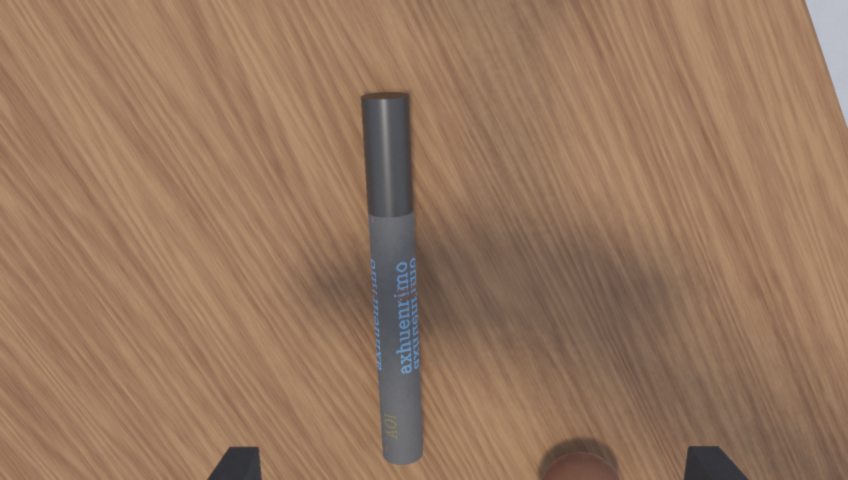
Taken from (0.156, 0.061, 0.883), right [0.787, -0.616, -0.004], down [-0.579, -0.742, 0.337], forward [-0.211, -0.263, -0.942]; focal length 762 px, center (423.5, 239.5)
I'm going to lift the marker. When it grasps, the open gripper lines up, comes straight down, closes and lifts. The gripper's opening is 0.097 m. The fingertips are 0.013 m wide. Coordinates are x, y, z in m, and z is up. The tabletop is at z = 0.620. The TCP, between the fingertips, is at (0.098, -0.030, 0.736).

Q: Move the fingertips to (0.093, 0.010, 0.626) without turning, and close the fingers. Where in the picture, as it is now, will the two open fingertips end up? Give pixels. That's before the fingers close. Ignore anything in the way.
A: (236, 206) and (511, 205)

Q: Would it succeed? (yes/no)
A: yes
